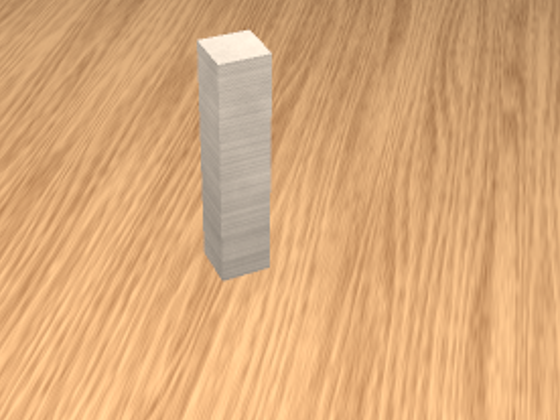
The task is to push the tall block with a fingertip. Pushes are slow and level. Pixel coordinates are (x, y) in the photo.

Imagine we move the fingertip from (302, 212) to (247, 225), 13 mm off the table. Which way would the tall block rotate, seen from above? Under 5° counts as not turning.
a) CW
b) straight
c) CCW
c
